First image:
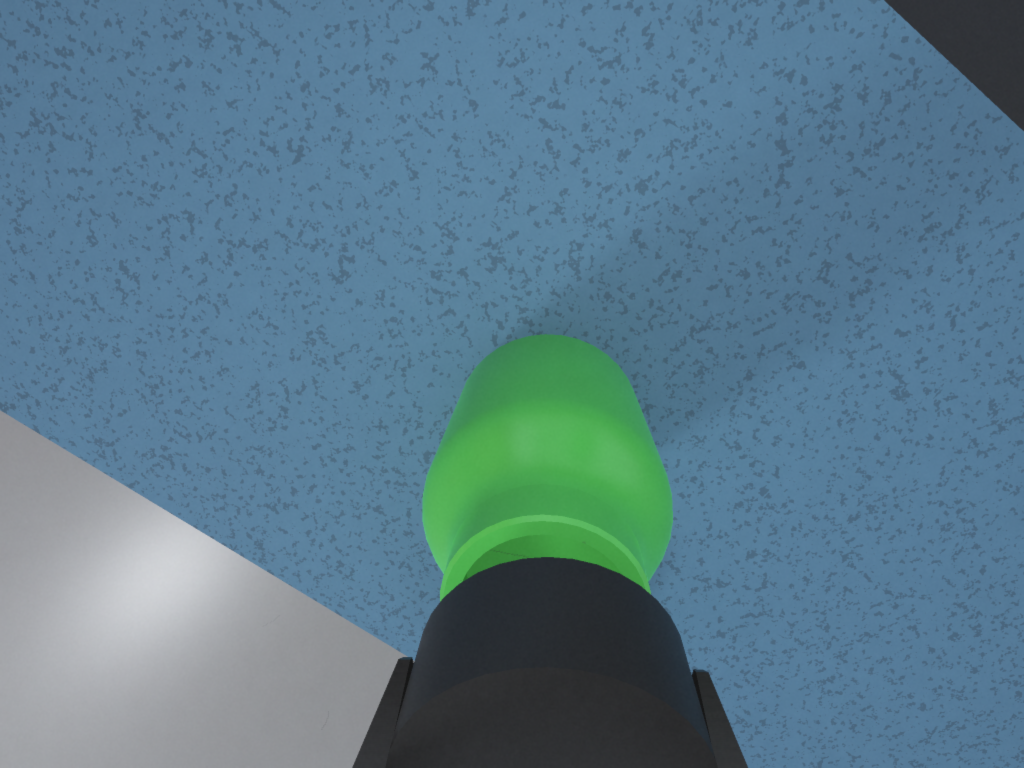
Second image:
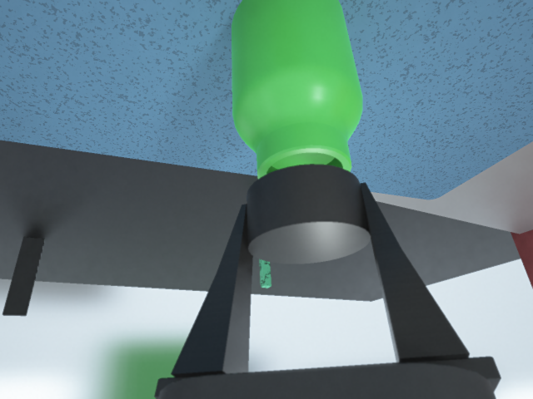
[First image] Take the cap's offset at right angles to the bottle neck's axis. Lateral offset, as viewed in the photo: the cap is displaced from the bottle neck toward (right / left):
Right

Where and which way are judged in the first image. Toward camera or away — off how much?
3.4 mm away from the camera.
